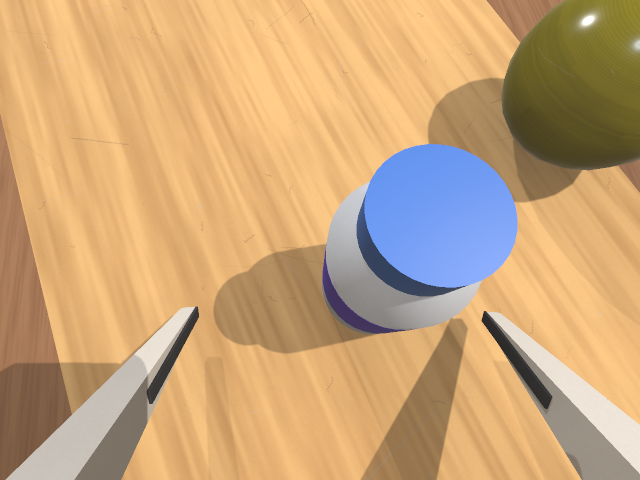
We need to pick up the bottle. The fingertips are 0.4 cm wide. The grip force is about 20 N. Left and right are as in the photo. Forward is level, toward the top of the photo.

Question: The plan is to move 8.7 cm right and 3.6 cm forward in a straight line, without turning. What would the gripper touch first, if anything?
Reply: The bottle
